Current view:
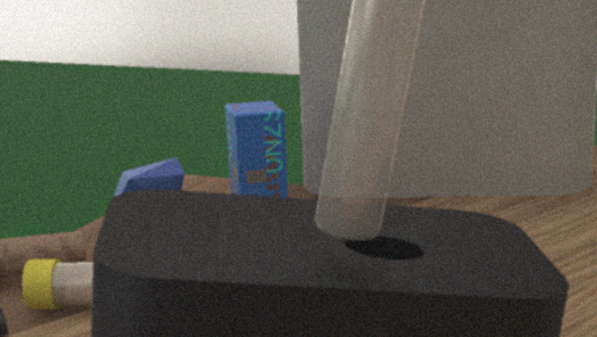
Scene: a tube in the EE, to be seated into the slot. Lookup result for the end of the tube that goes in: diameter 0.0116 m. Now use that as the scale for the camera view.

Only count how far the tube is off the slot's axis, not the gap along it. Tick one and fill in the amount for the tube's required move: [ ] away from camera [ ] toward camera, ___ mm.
Away from camera, 11.3 mm

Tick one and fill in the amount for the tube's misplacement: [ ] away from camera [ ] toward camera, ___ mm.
Toward camera, 11.3 mm

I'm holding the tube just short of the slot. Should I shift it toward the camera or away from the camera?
I should shift it away from the camera.

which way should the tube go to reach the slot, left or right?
right

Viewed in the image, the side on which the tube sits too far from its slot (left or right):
Left

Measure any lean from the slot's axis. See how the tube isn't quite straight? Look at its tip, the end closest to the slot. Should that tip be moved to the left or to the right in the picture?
Right
